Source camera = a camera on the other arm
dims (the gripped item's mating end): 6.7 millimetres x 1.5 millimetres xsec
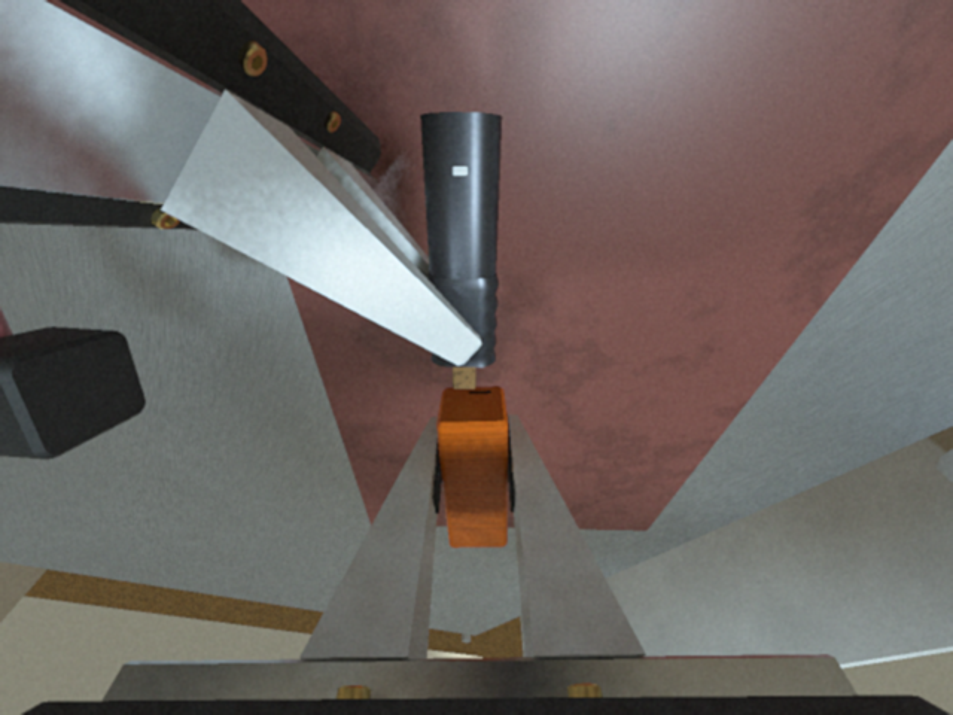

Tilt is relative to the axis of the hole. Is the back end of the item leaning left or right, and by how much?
Right, 2.4°
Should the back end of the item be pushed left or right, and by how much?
Left, 2.4°
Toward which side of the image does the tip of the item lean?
Left
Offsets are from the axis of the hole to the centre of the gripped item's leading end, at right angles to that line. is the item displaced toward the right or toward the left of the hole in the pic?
toward the left
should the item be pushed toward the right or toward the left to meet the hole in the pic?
toward the right
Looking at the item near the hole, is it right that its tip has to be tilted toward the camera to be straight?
Yes
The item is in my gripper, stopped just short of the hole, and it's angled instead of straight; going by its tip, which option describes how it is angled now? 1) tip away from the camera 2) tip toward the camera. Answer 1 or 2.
1
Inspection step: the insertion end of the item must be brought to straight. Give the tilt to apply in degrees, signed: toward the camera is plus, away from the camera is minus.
3.1°
